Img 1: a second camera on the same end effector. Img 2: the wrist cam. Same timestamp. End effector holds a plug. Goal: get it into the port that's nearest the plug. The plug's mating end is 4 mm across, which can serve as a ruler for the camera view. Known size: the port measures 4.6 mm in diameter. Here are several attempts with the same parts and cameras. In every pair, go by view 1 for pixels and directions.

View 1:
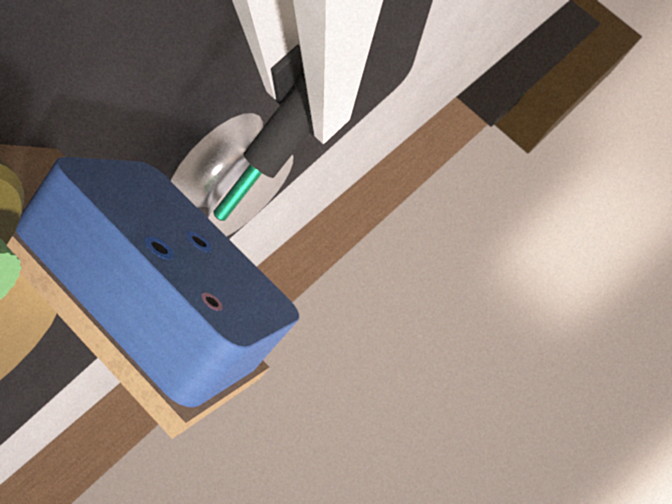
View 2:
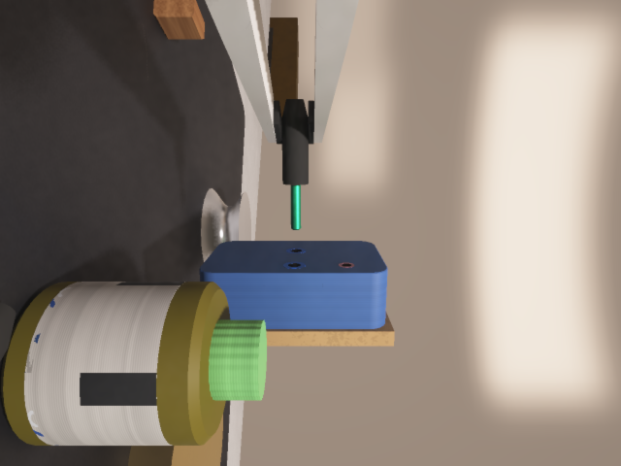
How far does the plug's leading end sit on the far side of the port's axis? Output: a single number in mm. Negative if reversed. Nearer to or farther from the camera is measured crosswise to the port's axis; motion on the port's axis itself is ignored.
0

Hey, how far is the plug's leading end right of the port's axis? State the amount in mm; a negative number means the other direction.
0
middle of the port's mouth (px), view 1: (199, 241)
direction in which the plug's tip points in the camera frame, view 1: [-0.63, 0.72, 0.29]

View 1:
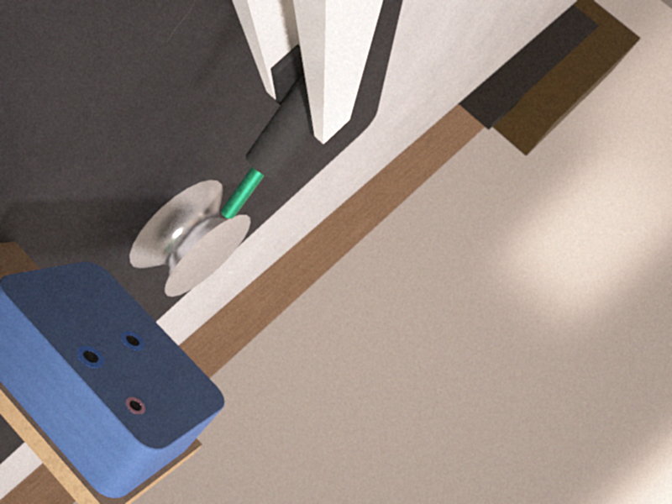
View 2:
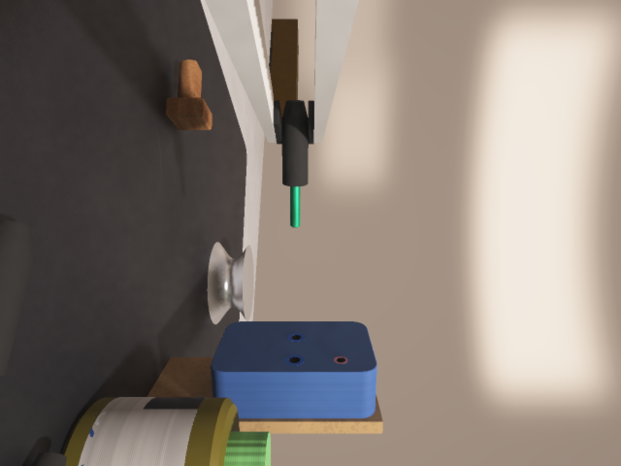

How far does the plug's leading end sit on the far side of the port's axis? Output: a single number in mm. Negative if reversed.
-3

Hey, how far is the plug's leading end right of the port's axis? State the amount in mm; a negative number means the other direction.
-1
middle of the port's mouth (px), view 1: (132, 340)
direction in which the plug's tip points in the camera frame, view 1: [-0.59, 0.69, 0.43]
